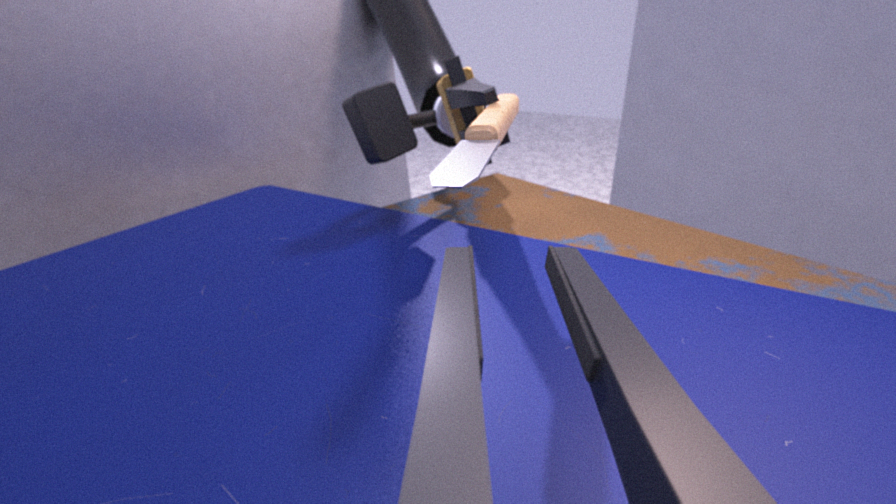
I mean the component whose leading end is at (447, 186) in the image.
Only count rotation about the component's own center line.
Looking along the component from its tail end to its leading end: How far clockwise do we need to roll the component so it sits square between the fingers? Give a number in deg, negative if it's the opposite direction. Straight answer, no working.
+16.4
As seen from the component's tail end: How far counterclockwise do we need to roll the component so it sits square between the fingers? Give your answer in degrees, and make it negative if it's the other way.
-16.4
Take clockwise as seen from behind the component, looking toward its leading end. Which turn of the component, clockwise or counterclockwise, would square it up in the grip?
clockwise
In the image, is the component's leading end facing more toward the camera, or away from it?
toward
